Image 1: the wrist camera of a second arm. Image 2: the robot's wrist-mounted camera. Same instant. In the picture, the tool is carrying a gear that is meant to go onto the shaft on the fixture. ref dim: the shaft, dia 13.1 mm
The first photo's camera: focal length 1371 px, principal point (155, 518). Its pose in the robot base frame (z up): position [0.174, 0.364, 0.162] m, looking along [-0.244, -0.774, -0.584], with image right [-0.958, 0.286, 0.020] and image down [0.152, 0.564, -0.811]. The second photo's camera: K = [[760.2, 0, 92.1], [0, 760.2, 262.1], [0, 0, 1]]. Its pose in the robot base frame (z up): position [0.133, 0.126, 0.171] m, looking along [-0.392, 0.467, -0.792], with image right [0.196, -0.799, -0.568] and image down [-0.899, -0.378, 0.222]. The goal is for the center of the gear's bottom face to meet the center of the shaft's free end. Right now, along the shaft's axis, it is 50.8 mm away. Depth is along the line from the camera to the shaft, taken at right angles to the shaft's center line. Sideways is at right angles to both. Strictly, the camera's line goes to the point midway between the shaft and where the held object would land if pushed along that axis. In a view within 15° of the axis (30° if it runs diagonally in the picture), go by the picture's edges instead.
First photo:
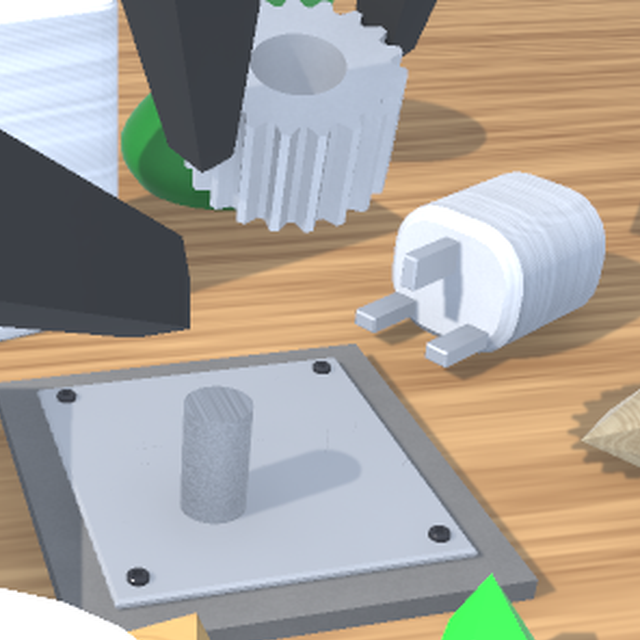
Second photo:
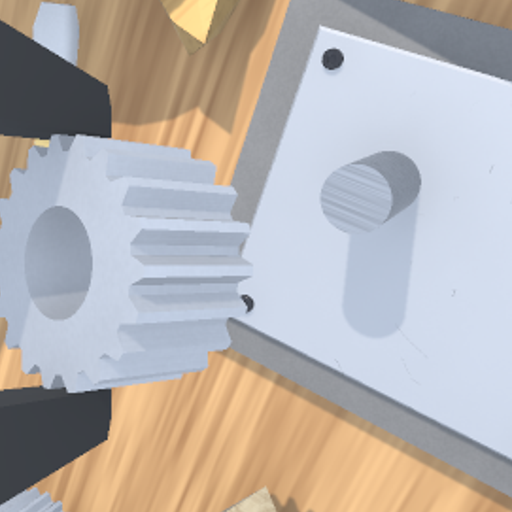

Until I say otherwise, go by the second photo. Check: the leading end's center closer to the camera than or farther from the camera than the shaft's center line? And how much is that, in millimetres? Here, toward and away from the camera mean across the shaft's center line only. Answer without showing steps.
Farther, 11.4 mm
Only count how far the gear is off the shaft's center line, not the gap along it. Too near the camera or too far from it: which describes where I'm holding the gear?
Too far from it.
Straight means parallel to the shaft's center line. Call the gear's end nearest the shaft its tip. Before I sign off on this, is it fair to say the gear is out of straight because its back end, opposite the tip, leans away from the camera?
Yes
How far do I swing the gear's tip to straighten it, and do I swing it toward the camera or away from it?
10°, away from the camera
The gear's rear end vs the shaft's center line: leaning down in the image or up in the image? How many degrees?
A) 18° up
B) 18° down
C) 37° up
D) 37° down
A
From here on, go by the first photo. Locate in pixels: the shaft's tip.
(218, 403)
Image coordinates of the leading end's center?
(286, 160)
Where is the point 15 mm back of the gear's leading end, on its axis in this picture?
(296, 83)
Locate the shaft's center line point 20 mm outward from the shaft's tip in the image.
(223, 307)
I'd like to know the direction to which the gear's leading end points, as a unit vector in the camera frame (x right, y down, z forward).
[-0.02, 0.56, 0.83]
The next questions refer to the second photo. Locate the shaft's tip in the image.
(355, 199)
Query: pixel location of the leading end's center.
(162, 263)
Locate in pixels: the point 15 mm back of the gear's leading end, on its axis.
(78, 263)
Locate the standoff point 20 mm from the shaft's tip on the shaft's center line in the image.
(319, 218)
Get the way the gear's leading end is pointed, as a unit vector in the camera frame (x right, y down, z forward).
[0.78, 0.00, 0.63]
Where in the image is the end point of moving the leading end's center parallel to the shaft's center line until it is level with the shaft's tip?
(292, 204)
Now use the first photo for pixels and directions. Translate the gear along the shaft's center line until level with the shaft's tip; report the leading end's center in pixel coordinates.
(264, 430)
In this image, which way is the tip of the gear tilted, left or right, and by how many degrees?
Left, 2 degrees
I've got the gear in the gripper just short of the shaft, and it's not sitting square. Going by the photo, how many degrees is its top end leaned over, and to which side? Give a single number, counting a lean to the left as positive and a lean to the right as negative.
-2°
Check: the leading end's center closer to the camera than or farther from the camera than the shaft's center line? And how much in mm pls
Closer, 8.4 mm
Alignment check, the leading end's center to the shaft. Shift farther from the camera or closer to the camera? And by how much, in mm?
Farther, 8.4 mm
